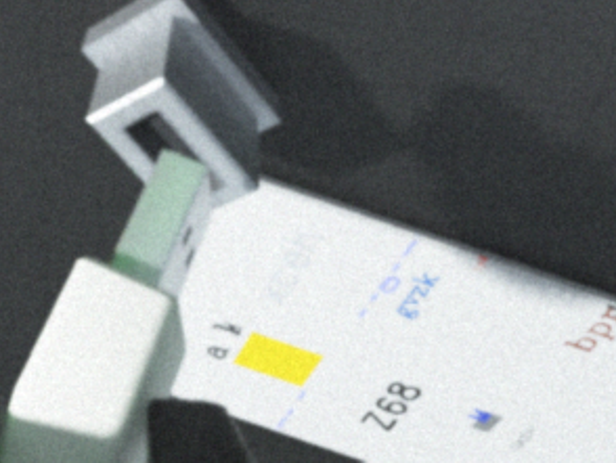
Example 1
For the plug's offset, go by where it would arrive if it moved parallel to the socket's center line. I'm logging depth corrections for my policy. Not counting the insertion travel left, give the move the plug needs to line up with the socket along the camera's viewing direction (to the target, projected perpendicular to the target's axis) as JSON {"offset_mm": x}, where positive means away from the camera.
{"offset_mm": 4.9}
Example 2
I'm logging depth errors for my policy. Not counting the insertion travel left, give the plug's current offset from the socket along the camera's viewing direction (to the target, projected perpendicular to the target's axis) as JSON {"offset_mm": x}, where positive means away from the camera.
{"offset_mm": -4.9}
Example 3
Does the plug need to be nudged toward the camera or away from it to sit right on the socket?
Away from it
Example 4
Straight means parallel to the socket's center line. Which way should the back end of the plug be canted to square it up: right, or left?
It should be canted right.
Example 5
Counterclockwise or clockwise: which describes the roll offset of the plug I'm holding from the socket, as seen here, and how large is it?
Clockwise, 38°.
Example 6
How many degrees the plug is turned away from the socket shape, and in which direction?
38° clockwise
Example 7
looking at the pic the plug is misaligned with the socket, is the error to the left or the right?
to the right
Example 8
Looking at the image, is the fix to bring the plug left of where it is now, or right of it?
The fix is to bring it left.
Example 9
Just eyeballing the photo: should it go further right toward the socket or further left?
It should go further left.
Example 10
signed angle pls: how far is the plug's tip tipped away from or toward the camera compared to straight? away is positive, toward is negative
-24°
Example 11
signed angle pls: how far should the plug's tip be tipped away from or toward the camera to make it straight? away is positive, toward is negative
+24°
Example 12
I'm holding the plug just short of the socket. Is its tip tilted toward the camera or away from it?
Toward the camera.
